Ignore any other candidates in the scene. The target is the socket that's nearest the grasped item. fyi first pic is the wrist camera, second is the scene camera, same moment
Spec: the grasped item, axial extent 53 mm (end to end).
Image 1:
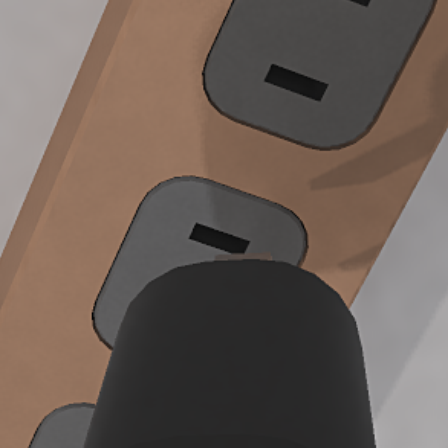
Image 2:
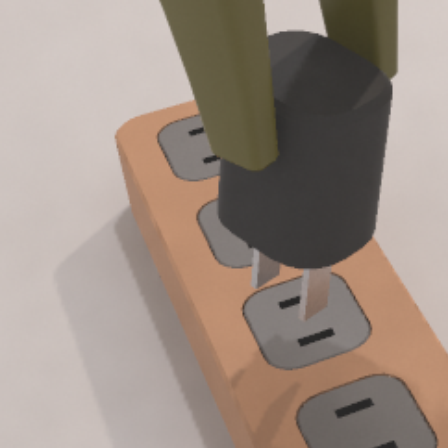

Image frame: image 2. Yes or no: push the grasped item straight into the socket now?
No. Swing the grasped item's tail end 11.5° left and 4.1° to the far side, pivoting on its leading end. Roll it 28.1° clockwise, as seen from its tail end. Shift the grasped item 2.6 mm right and 5.1 mm to the far side. Then guide it straight in.
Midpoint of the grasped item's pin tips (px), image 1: (248, 310)
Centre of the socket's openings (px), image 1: (199, 281)
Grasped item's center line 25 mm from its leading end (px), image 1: (240, 424)
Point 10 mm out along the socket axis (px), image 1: (204, 330)
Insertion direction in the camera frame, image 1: [-0.03, -0.35, 0.94]
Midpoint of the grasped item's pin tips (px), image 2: (288, 297)
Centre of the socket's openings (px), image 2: (306, 318)
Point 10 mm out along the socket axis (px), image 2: (299, 279)
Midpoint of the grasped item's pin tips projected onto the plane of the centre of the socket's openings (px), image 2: (295, 337)
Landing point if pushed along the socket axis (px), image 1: (240, 261)
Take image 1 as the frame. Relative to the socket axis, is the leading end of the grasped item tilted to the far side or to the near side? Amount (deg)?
Far side, 10.7°
